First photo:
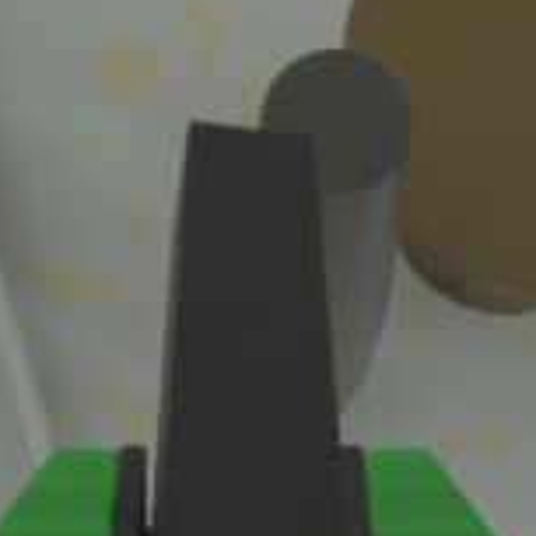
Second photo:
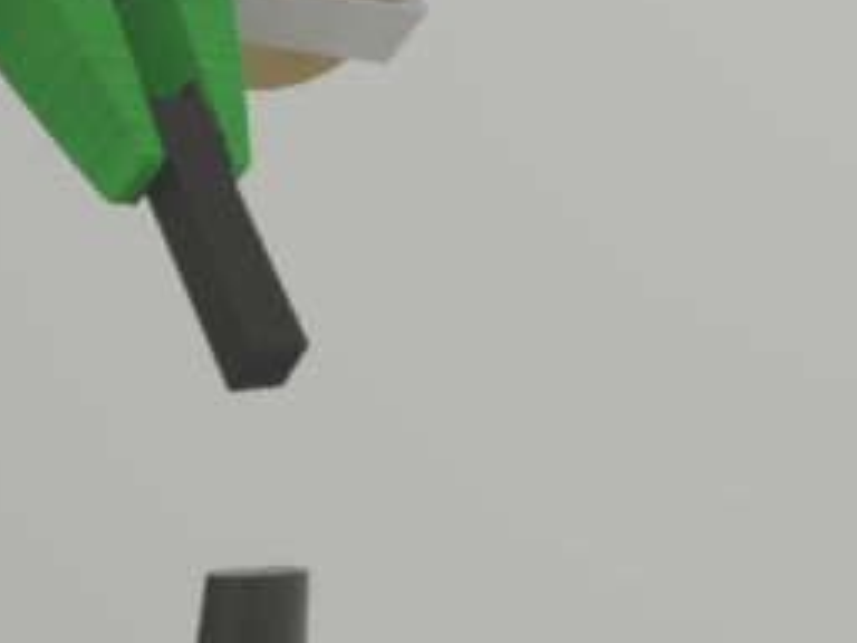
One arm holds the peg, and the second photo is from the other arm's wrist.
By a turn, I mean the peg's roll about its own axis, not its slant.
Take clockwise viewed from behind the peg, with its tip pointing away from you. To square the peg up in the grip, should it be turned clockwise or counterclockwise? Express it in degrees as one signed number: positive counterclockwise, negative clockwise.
8.1
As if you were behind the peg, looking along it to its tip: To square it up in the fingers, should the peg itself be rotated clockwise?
No
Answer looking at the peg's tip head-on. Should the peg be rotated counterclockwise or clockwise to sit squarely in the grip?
Clockwise
